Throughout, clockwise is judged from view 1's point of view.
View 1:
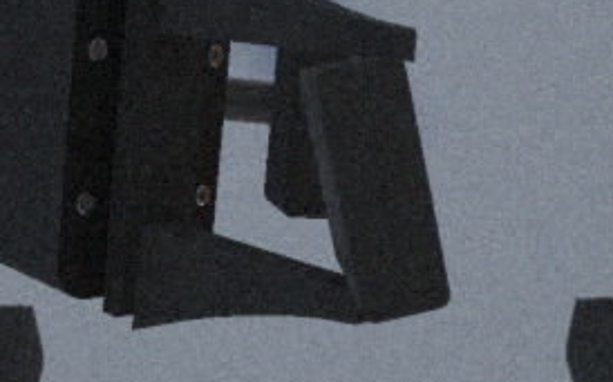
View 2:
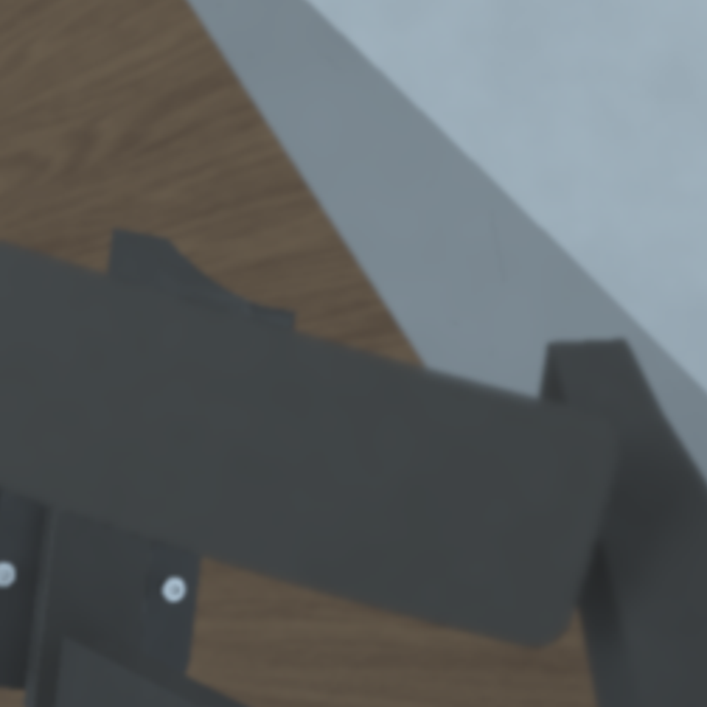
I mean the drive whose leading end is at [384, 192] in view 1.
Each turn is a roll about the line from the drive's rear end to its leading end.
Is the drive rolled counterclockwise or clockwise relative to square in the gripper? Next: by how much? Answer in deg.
Counterclockwise, 17.3 degrees

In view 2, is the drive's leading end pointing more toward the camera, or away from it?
Away

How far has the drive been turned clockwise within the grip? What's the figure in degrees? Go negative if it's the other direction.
-17.3
